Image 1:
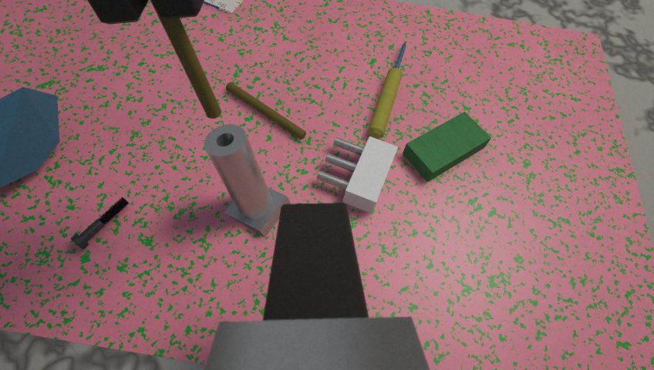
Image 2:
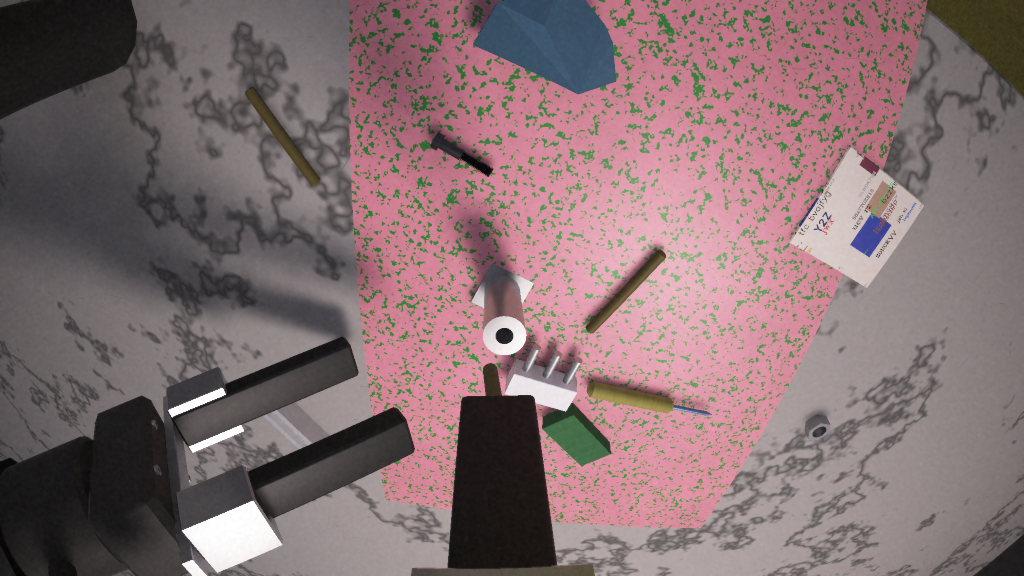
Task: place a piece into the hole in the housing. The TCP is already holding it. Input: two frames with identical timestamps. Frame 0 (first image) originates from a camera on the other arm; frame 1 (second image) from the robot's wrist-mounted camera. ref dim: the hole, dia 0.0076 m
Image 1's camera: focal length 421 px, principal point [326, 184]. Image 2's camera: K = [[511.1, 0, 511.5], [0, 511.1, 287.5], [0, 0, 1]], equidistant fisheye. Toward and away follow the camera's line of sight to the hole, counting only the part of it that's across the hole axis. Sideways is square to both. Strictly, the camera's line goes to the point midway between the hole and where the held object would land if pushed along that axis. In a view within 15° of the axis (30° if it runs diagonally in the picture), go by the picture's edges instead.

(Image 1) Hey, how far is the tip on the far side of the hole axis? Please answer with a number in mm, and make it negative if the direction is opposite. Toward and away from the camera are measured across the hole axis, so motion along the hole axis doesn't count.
-7.2

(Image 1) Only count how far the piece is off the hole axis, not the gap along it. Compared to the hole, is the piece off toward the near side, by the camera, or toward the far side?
Toward the near side, 7.2 mm.

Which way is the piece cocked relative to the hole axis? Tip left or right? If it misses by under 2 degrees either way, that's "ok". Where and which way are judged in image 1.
ok

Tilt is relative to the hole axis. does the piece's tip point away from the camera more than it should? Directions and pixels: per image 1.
no

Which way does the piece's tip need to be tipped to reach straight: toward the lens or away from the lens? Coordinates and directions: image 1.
Away from the lens, by 4°.

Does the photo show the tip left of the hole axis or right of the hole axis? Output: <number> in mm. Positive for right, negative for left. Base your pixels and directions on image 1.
0.6
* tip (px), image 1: [214, 114]
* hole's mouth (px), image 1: [224, 139]
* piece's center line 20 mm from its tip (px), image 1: [193, 69]
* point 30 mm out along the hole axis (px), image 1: [198, 84]
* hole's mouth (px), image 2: [504, 336]
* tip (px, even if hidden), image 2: [490, 368]
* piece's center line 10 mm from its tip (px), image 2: [491, 381]
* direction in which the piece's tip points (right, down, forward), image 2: [-0.10, -0.32, 0.94]
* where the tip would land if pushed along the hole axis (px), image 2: [490, 344]
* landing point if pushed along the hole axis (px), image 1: [231, 150]

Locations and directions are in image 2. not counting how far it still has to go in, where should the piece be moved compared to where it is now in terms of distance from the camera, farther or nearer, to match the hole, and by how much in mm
nearer, 3.9 mm

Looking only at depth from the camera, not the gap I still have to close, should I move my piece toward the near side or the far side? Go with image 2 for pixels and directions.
Toward the near side.

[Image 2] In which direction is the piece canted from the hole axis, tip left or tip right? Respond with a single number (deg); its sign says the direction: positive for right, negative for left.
-4

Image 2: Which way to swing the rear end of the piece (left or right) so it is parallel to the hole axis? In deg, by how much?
4 degrees left
